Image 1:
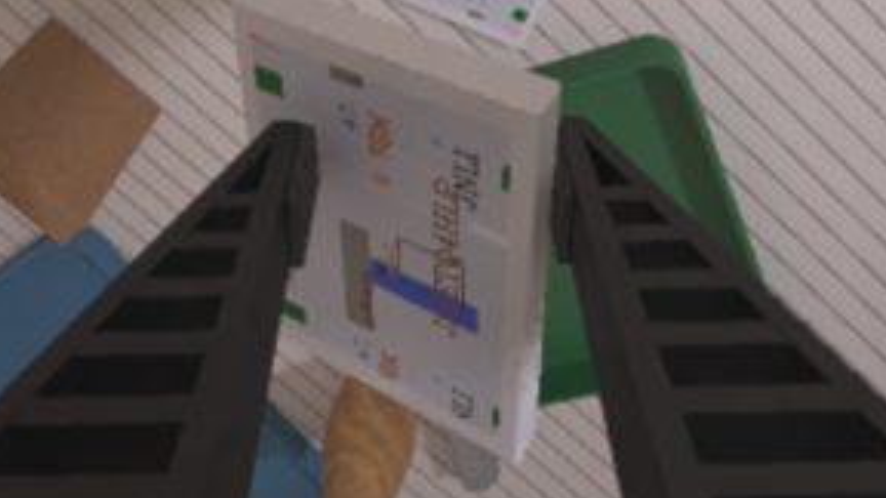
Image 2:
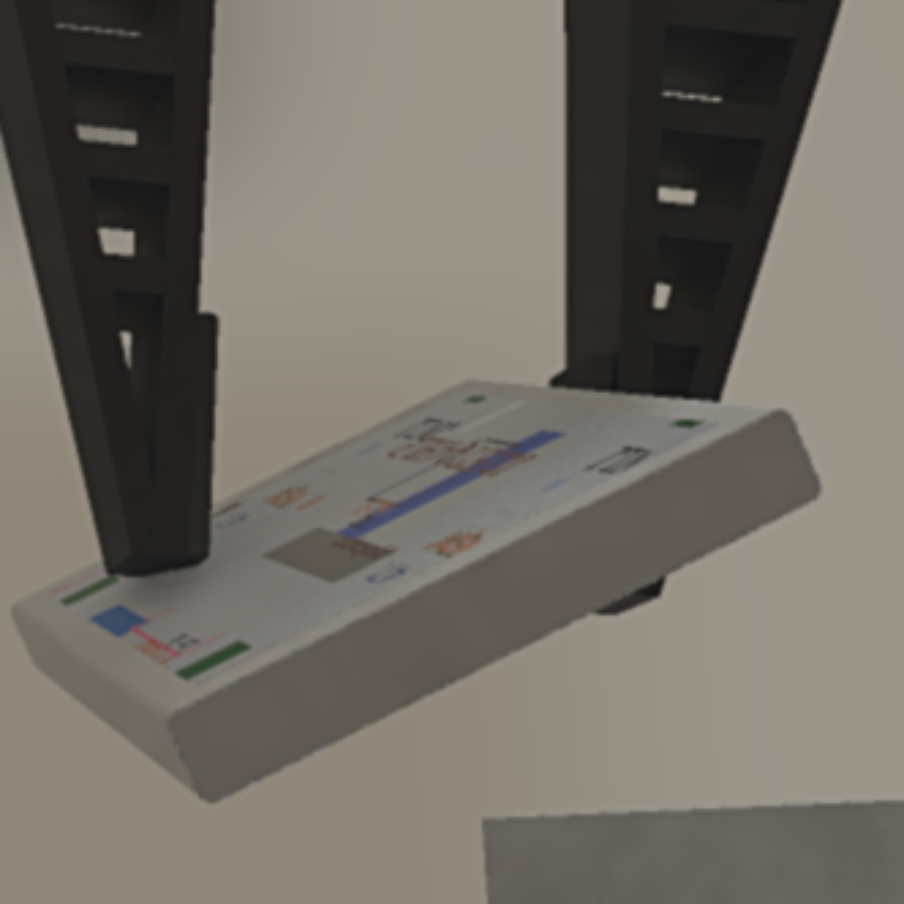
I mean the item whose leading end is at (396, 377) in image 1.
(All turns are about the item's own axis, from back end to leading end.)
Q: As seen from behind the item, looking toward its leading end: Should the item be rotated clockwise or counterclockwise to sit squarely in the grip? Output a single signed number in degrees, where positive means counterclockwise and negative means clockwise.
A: +31
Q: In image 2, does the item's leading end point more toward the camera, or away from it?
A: Toward
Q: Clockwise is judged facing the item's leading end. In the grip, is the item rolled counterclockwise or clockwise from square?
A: Counterclockwise
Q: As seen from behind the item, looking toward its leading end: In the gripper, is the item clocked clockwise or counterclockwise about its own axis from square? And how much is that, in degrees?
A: Clockwise, 31 deg
